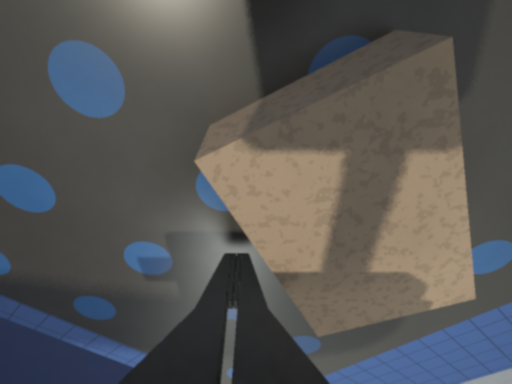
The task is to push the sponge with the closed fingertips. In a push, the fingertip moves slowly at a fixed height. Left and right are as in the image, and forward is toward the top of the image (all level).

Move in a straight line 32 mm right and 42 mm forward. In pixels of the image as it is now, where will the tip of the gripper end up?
(327, 171)

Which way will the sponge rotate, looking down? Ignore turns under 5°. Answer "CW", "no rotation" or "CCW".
CW

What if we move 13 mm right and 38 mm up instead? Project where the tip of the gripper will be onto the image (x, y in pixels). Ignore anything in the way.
(270, 351)
